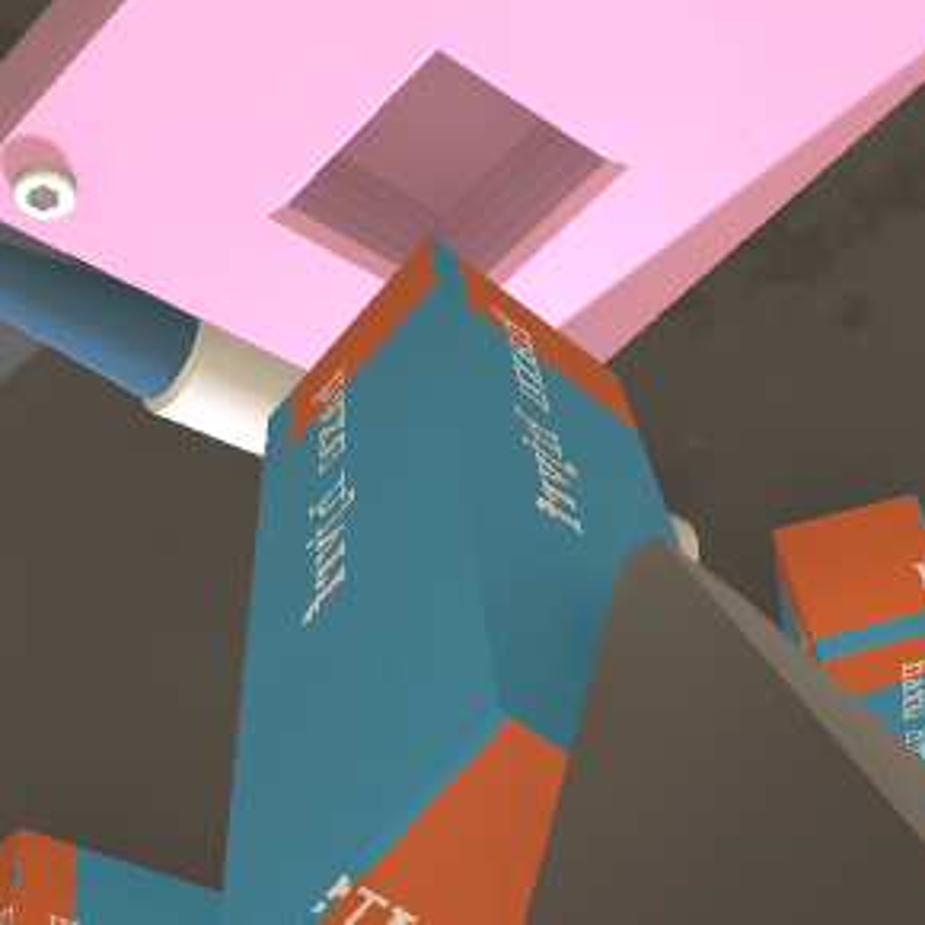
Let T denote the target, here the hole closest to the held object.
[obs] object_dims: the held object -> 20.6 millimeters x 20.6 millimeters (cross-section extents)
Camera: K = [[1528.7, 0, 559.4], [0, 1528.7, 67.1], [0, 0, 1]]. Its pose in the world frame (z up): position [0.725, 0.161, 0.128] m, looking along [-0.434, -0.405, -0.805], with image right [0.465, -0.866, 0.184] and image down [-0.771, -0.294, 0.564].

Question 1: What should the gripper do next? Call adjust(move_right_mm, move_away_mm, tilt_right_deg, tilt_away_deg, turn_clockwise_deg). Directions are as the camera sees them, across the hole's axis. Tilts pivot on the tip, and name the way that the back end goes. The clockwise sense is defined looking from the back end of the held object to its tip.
adjust(3.8, -2.5, 0, 19, -1)

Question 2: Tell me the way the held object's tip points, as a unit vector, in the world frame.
[-0.27, -0.19, -0.94]

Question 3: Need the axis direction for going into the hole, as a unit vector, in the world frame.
[0.00, 0.00, -1.00]

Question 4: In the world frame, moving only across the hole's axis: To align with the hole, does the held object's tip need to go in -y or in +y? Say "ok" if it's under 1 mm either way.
-y

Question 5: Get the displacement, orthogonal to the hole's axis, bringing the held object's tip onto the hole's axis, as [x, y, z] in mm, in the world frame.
[4.2, -1.8, 0.0]
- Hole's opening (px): (450, 191)
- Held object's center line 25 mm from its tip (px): (468, 570)
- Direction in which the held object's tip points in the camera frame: [-0.14, -0.27, 0.95]
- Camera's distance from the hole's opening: 14.5 cm
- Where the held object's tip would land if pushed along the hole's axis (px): (414, 218)
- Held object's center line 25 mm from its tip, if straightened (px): (488, 658)
